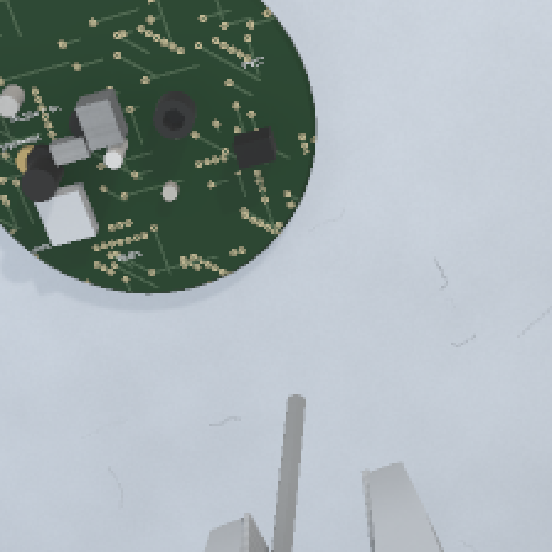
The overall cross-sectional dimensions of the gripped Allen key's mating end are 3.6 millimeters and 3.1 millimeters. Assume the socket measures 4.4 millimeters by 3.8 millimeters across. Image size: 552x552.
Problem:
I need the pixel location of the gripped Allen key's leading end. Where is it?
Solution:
(296, 400)

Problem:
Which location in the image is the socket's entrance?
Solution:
(173, 120)

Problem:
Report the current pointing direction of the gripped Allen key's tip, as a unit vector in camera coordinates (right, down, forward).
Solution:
[0.08, -0.62, 0.78]

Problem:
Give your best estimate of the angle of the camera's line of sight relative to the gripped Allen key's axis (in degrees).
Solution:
37.9°

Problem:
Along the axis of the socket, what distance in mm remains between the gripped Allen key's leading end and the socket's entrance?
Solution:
34 mm

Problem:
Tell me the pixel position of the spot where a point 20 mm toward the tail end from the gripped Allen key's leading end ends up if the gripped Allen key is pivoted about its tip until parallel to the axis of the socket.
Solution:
(293, 463)

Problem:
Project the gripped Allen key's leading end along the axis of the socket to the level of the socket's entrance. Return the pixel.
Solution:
(300, 313)

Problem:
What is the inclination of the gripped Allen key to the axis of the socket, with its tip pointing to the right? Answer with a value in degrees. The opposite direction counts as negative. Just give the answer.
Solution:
1.0

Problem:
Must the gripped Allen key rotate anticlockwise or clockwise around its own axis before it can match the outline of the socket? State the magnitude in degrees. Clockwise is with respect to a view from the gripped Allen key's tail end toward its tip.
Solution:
Hard to tell from this view: somewhere between 26.0° clockwise and 5.0° anticlockwise. I'd look again from closer, or from another side.

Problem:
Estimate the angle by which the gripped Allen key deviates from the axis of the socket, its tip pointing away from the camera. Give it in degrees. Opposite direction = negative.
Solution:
-6.5

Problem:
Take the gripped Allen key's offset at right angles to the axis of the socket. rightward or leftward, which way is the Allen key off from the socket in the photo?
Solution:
rightward

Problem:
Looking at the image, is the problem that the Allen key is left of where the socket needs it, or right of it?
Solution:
It's right of it.

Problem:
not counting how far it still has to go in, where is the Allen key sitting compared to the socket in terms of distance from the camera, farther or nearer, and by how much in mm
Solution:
farther, 36 mm

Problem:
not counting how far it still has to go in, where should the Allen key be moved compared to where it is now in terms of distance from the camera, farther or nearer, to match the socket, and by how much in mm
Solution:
nearer, 36 mm

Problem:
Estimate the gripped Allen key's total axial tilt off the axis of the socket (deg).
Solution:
6.6°
